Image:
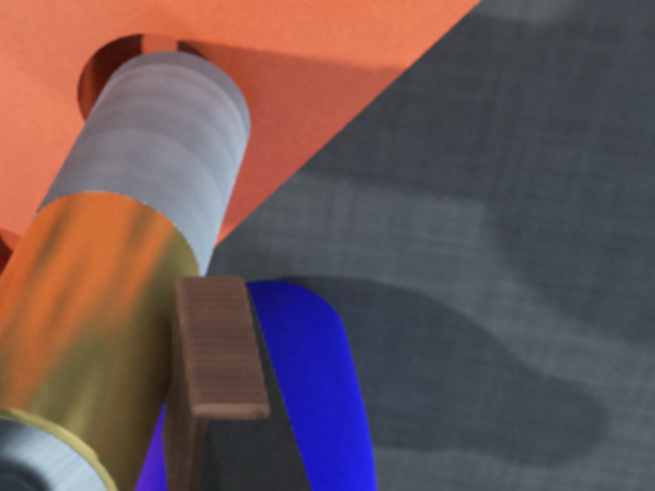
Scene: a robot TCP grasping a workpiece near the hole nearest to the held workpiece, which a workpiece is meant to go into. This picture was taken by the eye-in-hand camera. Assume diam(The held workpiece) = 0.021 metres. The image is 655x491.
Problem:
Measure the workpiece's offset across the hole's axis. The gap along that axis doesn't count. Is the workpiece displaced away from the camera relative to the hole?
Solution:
No
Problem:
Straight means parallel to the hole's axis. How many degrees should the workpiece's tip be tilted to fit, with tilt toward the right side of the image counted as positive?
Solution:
-4°
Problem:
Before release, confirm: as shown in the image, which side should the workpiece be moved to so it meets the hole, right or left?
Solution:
Left
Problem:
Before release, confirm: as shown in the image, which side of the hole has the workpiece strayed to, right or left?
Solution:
Right
